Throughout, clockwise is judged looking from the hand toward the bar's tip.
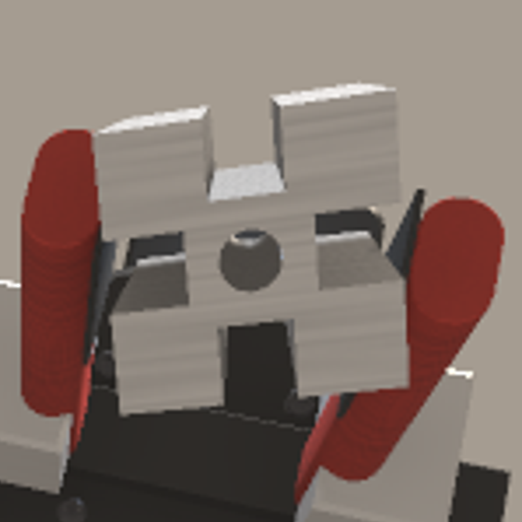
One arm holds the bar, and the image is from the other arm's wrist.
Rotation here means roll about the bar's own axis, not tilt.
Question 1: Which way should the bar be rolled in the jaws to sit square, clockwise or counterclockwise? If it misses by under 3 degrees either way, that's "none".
Counterclockwise
